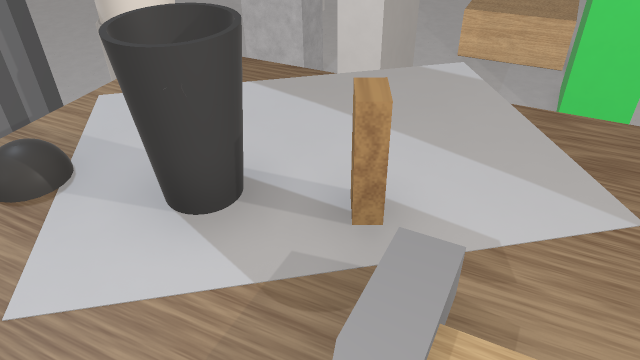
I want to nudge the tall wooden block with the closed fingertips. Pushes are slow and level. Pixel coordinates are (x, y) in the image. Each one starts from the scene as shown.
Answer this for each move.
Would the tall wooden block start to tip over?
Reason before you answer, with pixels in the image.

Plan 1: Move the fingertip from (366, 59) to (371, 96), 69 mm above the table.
Center of mass: (368, 154)
The push is 69 mm up, and the edge of the base is 13 mm past the center of mass.
Tipping takes table friction over about 0.2, and most tables have more.
Answer: Yes.

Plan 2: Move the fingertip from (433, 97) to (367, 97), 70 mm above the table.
Center of mass: (368, 154)
The push is 70 mm up, and the edge of the base is 8 mm past the center of mass.
Tipping takes table friction over about 0.1, and most tables have more.
Answer: Yes.
